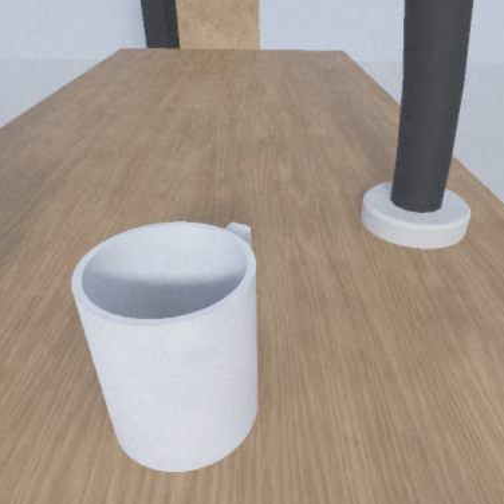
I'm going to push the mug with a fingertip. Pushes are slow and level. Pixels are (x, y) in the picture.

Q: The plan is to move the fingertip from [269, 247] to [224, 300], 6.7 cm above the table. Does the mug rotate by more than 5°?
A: Yes
